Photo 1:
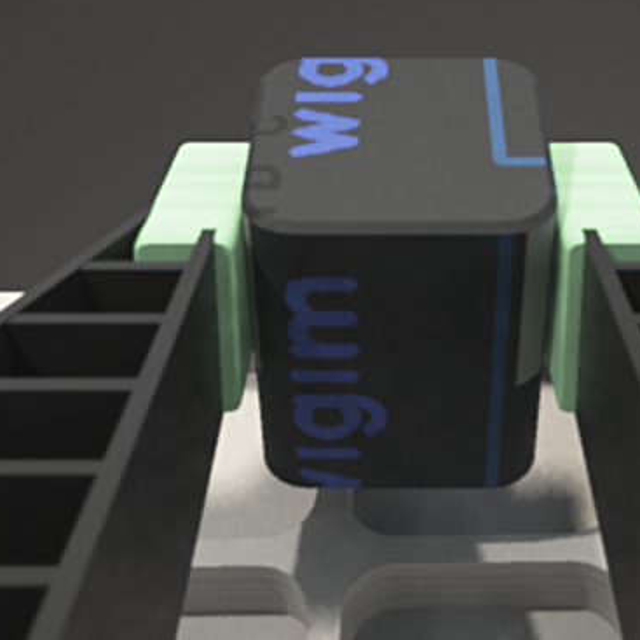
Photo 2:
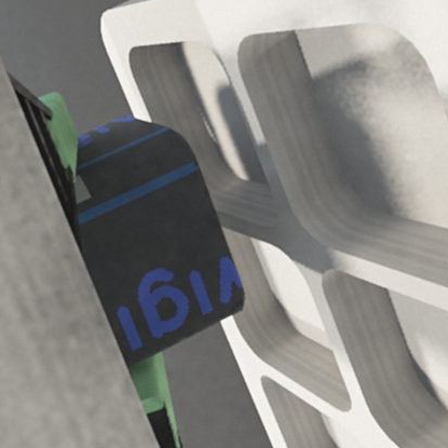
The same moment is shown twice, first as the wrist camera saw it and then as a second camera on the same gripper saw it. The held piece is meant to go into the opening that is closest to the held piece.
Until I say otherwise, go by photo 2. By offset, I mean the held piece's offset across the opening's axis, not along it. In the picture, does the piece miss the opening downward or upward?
It misses downward in the picture.
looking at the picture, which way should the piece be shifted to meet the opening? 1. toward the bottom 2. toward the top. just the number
2
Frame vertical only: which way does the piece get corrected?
Toward the top
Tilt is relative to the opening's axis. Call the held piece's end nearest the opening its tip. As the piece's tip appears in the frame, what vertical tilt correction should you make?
Tip tilted up
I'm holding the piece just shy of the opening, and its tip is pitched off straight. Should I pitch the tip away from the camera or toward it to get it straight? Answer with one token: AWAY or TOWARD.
AWAY
